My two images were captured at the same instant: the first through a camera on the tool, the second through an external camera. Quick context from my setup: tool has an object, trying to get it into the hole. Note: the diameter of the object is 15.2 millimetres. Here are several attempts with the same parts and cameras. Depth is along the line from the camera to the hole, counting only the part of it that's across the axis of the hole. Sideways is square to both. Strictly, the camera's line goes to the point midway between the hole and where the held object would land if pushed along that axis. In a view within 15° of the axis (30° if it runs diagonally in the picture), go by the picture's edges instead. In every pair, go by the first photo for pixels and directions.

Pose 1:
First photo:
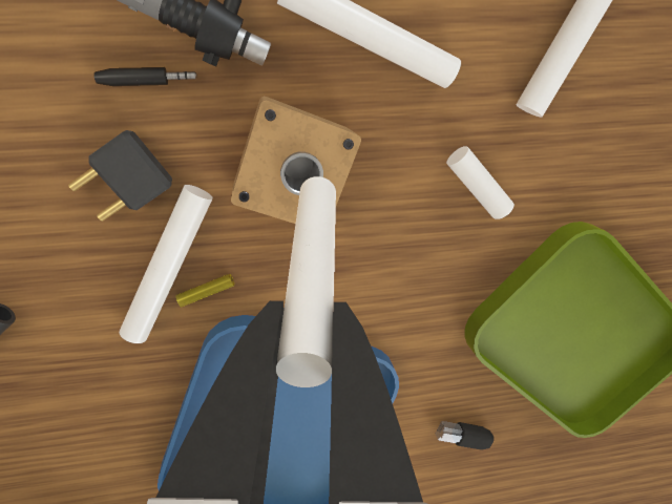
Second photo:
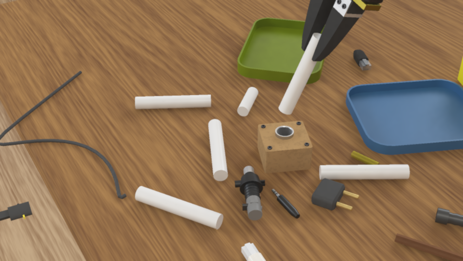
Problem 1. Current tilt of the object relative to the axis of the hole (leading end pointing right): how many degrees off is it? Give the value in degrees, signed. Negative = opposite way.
9.6
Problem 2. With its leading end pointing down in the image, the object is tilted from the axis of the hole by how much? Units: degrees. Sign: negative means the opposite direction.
-16.7
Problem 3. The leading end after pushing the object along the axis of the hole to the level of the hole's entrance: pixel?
(311, 179)
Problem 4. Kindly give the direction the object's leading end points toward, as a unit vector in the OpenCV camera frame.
[0.01, -0.63, 0.78]

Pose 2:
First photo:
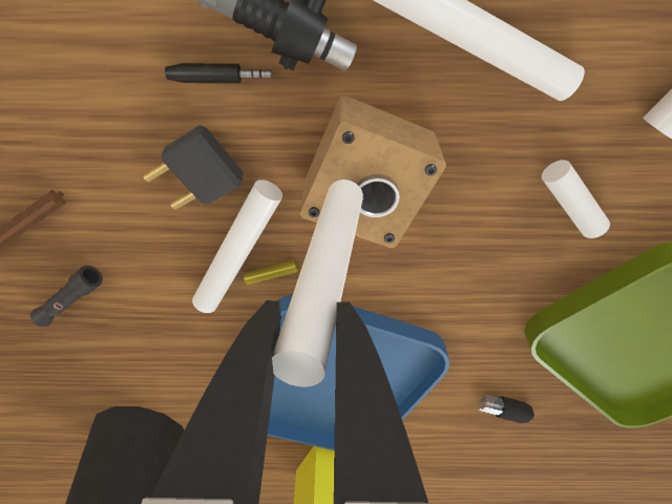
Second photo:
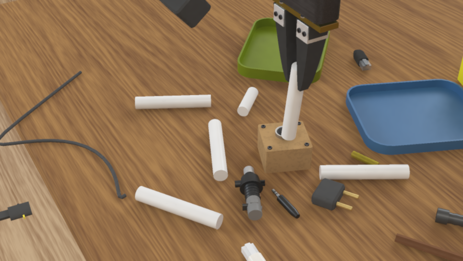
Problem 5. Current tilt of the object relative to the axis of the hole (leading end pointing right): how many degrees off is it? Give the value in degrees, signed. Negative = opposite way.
8.3
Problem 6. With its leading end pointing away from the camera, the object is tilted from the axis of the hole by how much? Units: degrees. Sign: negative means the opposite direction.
1.6
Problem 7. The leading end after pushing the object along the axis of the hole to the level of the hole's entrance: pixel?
(345, 189)
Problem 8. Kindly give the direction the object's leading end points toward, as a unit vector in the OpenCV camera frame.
[0.16, -0.61, 0.78]

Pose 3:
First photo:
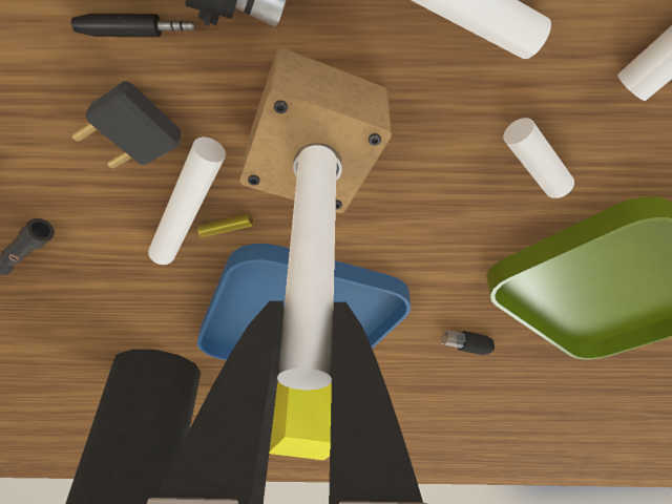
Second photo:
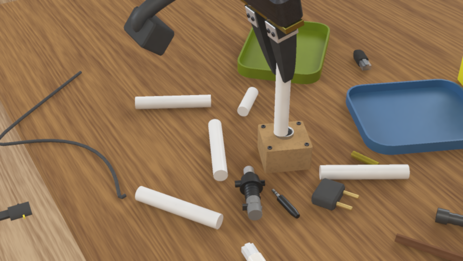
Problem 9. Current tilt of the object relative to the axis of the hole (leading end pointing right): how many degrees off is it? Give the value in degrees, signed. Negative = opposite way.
0.0
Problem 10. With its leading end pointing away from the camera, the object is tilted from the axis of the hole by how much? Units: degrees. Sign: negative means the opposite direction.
0.0
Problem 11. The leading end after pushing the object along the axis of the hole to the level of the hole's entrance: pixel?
(317, 160)
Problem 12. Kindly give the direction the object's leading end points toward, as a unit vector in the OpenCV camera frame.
[0.01, -0.79, 0.62]

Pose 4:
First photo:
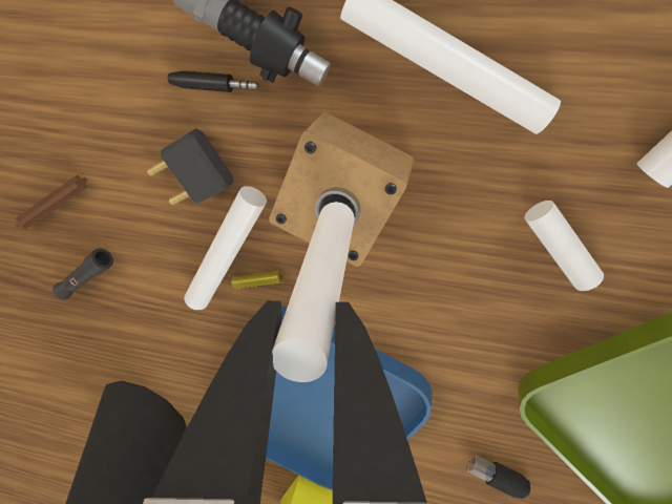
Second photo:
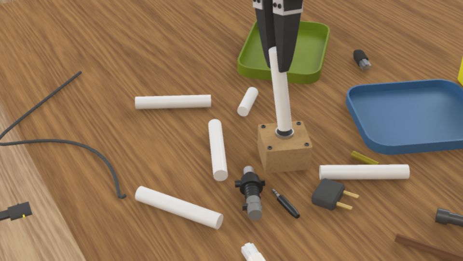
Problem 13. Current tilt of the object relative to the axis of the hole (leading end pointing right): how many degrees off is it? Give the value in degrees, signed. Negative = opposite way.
-5.3
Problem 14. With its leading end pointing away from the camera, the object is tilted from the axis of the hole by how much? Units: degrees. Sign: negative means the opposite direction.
7.1
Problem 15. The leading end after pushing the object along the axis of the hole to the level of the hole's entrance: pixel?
(339, 214)
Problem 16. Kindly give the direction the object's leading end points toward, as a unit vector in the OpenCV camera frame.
[0.11, -0.48, 0.87]

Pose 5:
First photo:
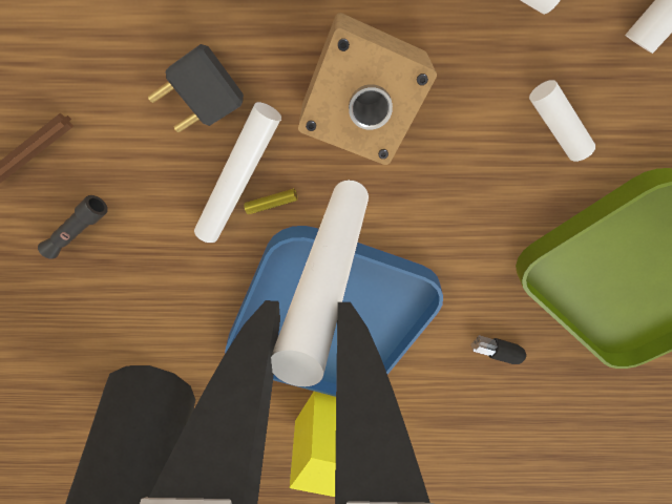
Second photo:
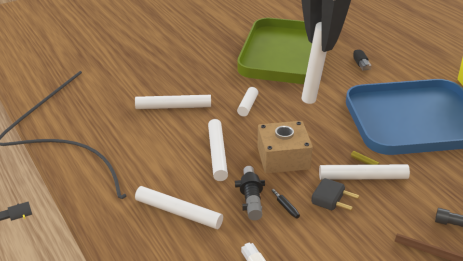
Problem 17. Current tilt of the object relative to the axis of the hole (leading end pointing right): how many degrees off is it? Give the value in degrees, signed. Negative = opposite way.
9.9
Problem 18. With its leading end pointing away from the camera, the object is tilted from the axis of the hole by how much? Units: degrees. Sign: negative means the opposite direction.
1.8
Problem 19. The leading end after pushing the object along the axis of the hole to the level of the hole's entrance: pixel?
(349, 153)
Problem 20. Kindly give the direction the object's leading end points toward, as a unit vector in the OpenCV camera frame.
[0.19, -0.60, 0.78]

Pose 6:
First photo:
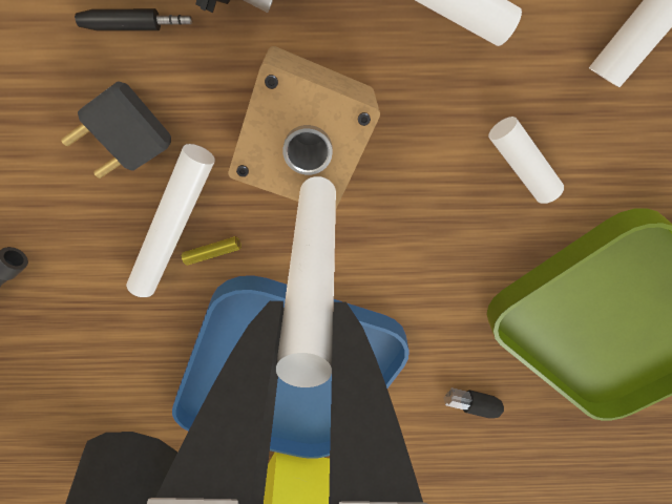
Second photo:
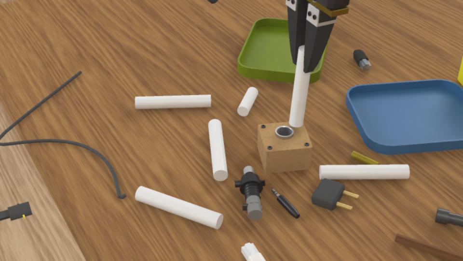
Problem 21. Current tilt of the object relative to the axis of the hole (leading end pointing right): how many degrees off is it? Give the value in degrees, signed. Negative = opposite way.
1.4
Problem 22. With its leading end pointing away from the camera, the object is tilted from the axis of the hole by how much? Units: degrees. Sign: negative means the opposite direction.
-3.2
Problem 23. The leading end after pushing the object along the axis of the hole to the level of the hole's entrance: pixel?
(318, 190)
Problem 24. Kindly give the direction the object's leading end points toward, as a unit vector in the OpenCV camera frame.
[0.01, -0.63, 0.78]
